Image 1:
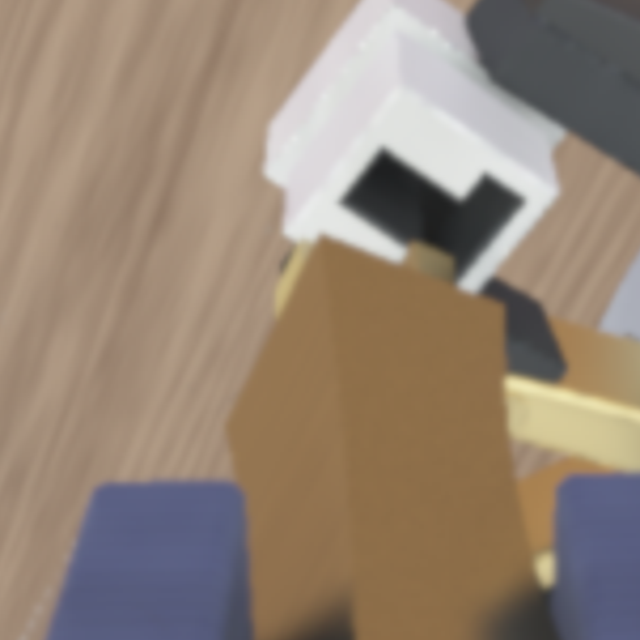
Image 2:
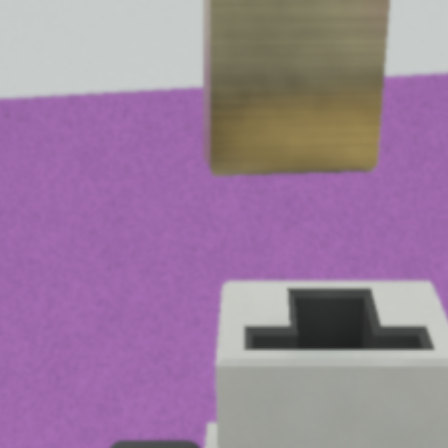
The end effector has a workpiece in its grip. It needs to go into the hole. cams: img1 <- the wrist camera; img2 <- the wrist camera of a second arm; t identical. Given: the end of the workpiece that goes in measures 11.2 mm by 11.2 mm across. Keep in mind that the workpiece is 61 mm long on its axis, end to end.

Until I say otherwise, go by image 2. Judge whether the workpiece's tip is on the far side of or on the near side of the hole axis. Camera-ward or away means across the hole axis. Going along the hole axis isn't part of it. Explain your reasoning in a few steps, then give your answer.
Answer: Image 2: tip at (277, 152), hole at (334, 316)
Image 1: tip at (354, 287), hole at (421, 216)
Let g be the gap along the axis, d the offset away from image 2's camera, and s the offset to the right in image 2
s ≈ -4.2 mm
In image 2 it looks 11.2 mm out along the axis: 0.94 g + 0.34 d + 0.01 s = 11.2
In image 1 it looks 5.0 mm out along the axis: 0.43 g - 0.62 d - 0.66 s = 5.0
Solving: g = 10.6 mm, d = 3.8 mm
Final answer: far side
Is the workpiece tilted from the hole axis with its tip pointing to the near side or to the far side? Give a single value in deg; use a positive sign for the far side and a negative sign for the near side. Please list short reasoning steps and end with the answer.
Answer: If it were straight, the workpiece would be seen about 78° from end-on
It's seen about 75° from end-on
Its rear end leans 78 - 75 = 3° to the near side, so its tip points to the far side
Final answer: +3
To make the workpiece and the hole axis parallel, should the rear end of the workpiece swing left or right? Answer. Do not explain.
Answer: left
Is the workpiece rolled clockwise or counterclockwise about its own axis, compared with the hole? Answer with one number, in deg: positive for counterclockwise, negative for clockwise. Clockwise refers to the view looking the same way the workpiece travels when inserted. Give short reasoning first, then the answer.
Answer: Across its tip, its midline runs from (201, 154) to (351, 150)
Matched to the hole, that would run from (200, 150) to (353, 154)
So it's rolled about 11° counterclockwise
Final answer: +11
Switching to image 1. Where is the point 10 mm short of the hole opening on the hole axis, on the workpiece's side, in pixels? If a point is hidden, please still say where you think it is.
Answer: (425, 272)
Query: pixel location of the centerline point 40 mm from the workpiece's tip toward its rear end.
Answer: (389, 613)
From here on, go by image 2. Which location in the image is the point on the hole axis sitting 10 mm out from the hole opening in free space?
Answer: (338, 174)
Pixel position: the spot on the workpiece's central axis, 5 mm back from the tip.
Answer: (279, 77)
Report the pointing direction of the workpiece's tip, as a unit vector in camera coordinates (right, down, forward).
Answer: [-0.02, 0.86, 0.51]
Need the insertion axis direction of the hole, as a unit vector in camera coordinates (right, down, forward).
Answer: [0.00, 0.88, 0.47]
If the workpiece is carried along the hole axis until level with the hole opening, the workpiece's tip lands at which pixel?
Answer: (276, 298)
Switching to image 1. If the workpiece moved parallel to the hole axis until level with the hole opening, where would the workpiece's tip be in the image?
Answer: (353, 227)
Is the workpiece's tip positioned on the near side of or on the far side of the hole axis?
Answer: far side
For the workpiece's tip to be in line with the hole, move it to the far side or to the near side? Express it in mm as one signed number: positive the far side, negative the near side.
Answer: -0.7
